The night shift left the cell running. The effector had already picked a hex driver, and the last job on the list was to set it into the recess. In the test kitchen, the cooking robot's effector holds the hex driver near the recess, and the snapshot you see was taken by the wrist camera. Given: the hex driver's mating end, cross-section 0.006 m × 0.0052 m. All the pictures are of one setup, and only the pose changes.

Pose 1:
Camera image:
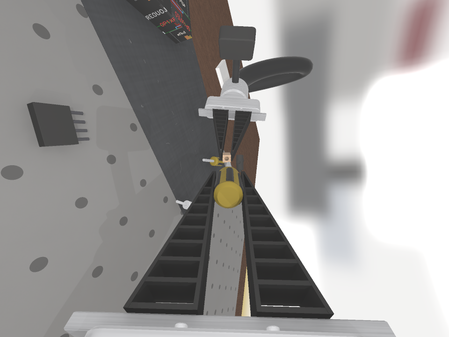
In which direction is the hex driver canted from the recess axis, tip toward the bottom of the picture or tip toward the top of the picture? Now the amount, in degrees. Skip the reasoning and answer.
up, 3 deg
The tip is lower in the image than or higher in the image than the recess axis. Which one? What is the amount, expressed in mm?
lower, 2 mm
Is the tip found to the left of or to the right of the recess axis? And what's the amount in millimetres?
right, 2 mm
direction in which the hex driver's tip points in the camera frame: [0.03, -0.29, 0.96]

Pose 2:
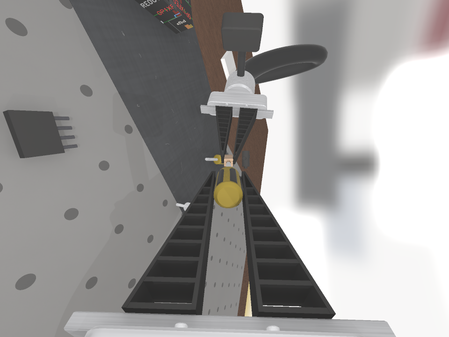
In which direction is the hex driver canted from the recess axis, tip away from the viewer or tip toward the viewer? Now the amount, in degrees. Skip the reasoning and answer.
0 deg
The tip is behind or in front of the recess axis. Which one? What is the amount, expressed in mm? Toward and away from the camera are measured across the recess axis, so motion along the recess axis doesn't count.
0 mm
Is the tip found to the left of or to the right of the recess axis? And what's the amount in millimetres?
0 mm
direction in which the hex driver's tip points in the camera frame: [0.03, -0.29, 0.96]

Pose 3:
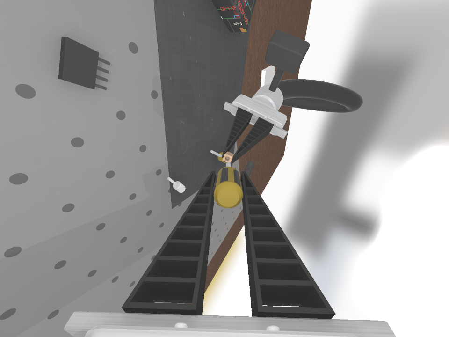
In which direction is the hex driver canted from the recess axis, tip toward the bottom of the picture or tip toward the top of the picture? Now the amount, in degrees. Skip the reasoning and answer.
up, 4 deg
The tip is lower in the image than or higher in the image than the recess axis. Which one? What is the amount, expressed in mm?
lower, 3 mm
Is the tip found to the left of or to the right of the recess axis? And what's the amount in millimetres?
right, 5 mm
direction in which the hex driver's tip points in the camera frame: [0.03, -0.29, 0.96]
